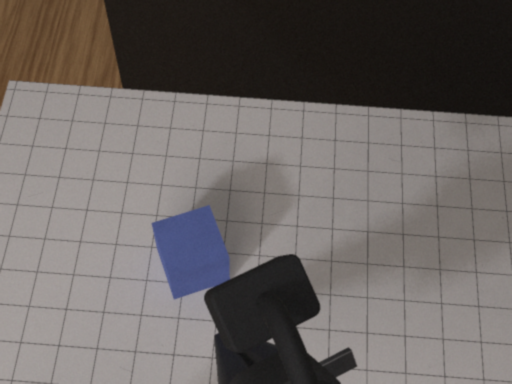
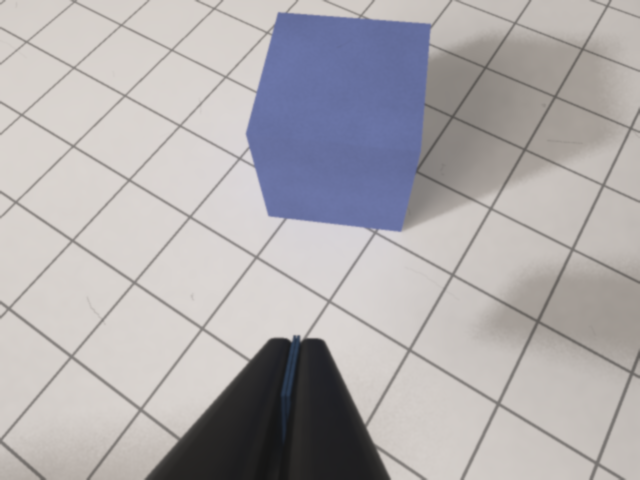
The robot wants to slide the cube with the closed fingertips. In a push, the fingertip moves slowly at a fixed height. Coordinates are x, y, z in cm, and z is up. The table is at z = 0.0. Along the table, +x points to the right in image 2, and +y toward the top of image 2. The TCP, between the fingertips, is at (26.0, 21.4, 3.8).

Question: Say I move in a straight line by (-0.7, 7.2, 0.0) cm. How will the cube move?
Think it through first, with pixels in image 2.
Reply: The push goes from (297, 368) to (278, 118).
In image 2, it goes mostly up.
The center of mass is at (342, 128). Projected to the push's height, it's at (343, 96).
The push's line passes left of the center of mass.
Pushing up, left of the center of mass, turns it clockwise.
Answer: It slides, and turns clockwise by about 25° (seen from above).

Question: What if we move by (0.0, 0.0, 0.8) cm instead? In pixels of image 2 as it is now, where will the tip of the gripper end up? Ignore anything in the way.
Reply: (294, 361)

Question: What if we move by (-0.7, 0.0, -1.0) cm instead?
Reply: (272, 377)

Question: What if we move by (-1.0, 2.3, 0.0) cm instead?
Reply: (260, 276)

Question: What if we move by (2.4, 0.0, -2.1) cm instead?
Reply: (393, 383)

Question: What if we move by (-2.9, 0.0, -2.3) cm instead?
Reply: (197, 386)

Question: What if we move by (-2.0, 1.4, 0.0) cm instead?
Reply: (215, 309)
